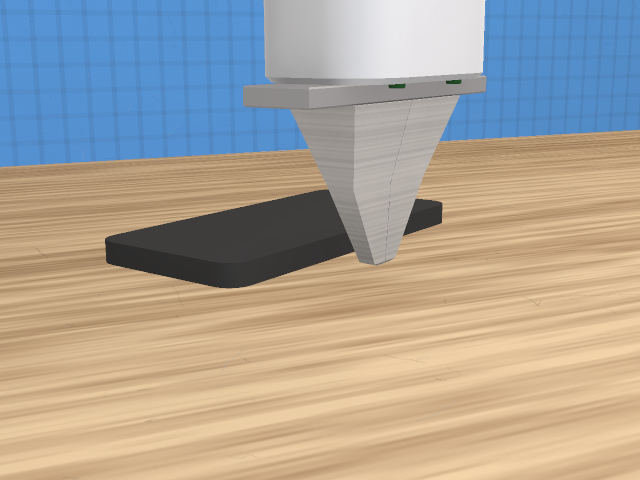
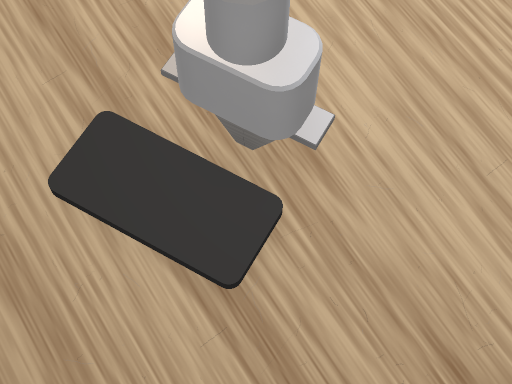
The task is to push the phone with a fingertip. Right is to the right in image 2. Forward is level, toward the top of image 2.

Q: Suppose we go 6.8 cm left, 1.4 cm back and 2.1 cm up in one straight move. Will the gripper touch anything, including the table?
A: No
